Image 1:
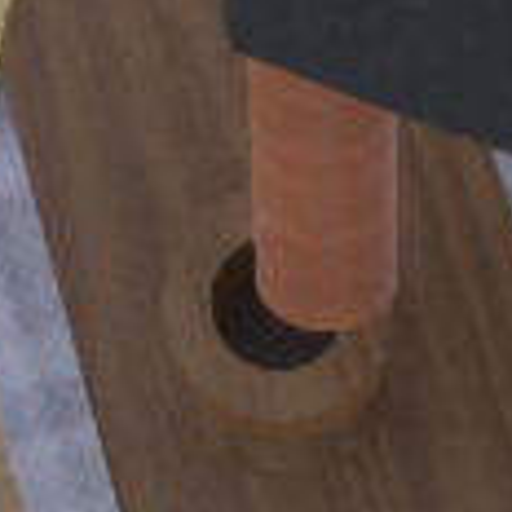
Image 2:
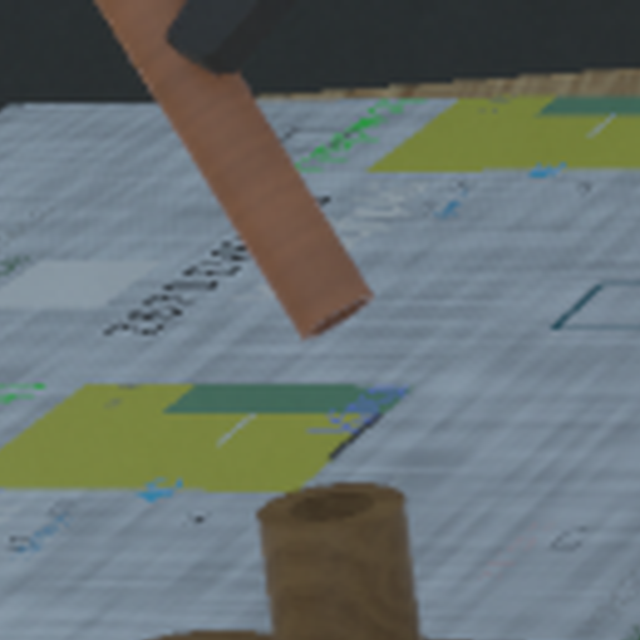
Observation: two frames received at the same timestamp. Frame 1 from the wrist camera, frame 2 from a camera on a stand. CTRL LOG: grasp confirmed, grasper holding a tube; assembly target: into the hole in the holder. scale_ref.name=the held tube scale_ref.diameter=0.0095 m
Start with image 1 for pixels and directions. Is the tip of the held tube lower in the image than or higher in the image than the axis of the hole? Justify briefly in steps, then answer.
Tip at [326, 277], hole at [277, 302]
Gap along the axis ≈ 21.2 mm
Pushed straight in, it lands at [326, 319]
Its miss has a component of 17.7 px toward the bottom of the picture
Scale that way ≈ 13.8 px/mm
Offset = 17.7 / 13.8 = 1.3 mm
Answer: lower
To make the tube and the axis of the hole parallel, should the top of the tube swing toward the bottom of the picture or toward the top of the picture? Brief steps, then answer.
Tip at [326, 277]
10 mm back along its center line: [324, 170]
If it were straight, that would be at [326, 253]
The difference has a component of 88.0 px toward the top of the picture
At about 15.6 px/mm, that's 88.0 / 15.6 = 5.6 mm
Its top leans asin(5.6 / 10) = 34° that way, so its tip points toward the bottom of the picture
Answer: down
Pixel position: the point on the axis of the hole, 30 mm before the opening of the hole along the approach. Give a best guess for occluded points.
[269, 237]
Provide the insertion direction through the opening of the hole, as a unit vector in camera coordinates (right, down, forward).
[0.07, 0.39, 0.92]
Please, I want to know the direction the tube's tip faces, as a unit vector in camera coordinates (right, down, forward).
[0.06, 0.84, 0.54]
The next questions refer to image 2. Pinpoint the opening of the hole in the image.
[331, 506]
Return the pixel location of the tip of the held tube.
[338, 318]
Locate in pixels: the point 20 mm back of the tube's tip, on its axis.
[245, 165]
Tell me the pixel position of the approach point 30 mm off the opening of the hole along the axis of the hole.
[298, 249]
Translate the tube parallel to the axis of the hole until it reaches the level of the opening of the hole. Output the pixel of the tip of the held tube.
[360, 498]
